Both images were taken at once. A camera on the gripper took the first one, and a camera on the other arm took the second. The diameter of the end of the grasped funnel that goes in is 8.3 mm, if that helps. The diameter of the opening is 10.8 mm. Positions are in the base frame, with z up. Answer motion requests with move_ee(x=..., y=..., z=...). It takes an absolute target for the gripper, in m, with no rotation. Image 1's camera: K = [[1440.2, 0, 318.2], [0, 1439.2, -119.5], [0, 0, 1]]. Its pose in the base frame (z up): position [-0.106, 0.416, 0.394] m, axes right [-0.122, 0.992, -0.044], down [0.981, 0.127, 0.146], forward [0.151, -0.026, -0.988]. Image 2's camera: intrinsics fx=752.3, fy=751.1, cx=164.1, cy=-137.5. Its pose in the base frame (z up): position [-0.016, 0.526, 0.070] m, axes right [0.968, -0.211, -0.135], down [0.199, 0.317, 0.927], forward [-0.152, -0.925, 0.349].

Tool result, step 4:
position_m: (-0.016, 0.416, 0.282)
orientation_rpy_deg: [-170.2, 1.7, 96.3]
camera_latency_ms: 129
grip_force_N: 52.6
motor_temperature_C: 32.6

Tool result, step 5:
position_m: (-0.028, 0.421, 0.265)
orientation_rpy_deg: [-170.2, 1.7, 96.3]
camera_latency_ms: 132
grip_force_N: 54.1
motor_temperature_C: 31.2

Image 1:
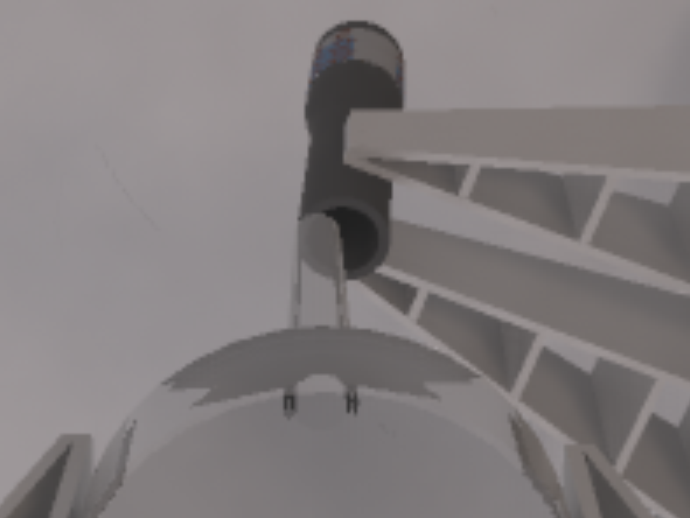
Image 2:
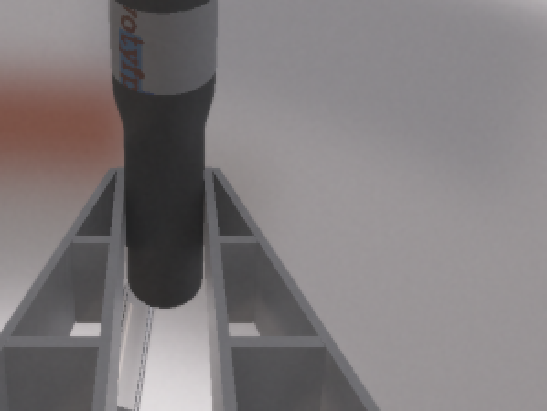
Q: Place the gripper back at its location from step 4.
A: move_ee(x=-0.016, y=0.416, z=0.282)

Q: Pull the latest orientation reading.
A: [-170.2, 1.7, 96.3]

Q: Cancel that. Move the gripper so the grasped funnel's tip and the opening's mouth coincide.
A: move_ee(x=-0.024, y=0.425, z=0.254)

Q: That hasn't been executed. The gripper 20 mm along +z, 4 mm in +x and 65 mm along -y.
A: move_ee(x=-0.024, y=0.356, z=0.285)
